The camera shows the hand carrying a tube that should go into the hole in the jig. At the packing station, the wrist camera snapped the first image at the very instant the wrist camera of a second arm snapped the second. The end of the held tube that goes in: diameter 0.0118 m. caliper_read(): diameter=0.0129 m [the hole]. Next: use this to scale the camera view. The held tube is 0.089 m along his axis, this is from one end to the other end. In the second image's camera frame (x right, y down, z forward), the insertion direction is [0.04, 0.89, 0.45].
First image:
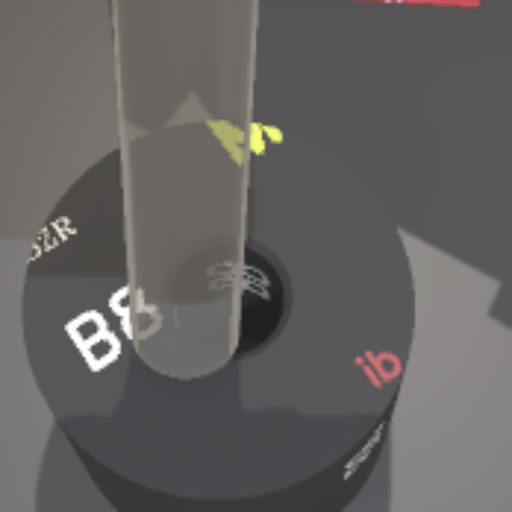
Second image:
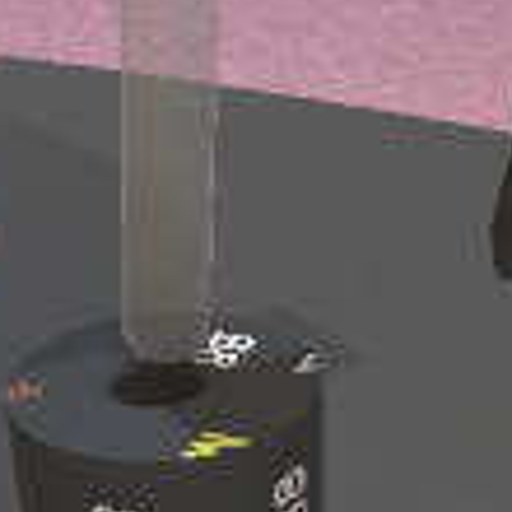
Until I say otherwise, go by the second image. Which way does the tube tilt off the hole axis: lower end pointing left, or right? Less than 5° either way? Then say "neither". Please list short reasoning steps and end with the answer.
Lower end at [166, 338]
30 mm back along its center line: [167, 156]
If it were straight, that would be at [152, 134]
The difference has a component of 12.9 px right
At about 7.72 px/mm, that's 12.9 / 7.72 = 1.7 mm
Its rear end leans asin(1.7 / 30) = 3° that way, so its lower end points left
=> neither
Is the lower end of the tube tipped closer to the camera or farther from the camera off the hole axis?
Farther
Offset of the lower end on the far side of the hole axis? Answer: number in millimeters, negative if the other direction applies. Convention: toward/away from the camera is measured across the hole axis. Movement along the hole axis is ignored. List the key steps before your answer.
The second image: lower end at [166, 338], hole at [157, 381]
The first image: lower end at [185, 334], hole at [226, 296]
Let g be the gap along the axis, d the offset away from the second image's camera, and s the offset to the right in the second image
s ≈ 1.7 mm
In the second image it looks 5.9 mm out along the axis: 0.89 g + 0.46 d = 5.9
In the first image it looks -3.6 mm out along the axis: 0.3 g - 0.81 d + 0.5 s = -3.6
Solving: g = 3.2 mm, d = 6.7 mm
=> 6.7
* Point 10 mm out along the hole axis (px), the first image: [223, 268]
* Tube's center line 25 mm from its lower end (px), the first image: [185, 204]
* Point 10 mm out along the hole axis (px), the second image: [152, 315]
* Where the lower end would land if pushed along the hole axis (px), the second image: [167, 359]
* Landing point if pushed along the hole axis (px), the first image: [187, 342]
